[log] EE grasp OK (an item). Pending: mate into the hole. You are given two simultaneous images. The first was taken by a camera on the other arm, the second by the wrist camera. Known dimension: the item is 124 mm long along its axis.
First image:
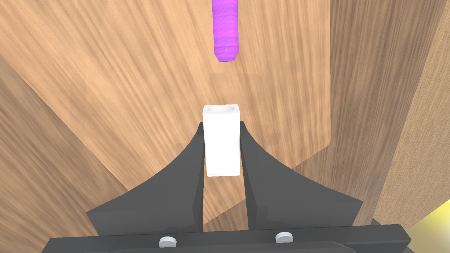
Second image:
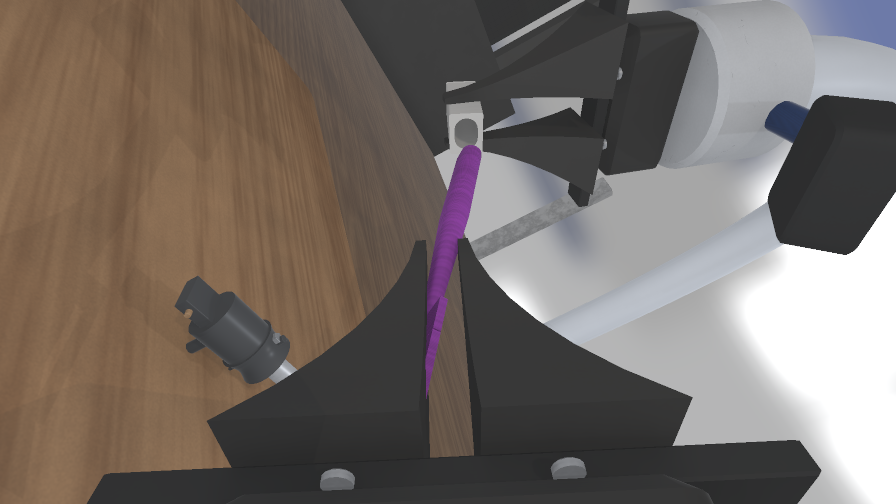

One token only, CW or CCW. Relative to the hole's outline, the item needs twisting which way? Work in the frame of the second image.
CCW
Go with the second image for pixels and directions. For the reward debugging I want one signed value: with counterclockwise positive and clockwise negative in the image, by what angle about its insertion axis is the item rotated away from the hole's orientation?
-27°
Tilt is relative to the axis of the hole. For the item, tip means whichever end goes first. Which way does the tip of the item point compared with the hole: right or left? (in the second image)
Right
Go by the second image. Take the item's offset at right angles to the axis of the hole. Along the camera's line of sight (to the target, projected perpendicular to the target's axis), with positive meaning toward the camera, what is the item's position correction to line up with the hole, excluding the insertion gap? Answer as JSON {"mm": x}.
{"mm": -3.6}
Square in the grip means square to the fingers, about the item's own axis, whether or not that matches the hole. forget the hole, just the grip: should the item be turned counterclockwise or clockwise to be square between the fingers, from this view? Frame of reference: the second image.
counterclockwise
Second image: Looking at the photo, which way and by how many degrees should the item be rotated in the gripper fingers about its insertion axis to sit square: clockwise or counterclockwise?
counterclockwise, 27°
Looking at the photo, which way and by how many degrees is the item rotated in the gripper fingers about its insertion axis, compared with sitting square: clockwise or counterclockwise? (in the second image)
clockwise, 27°
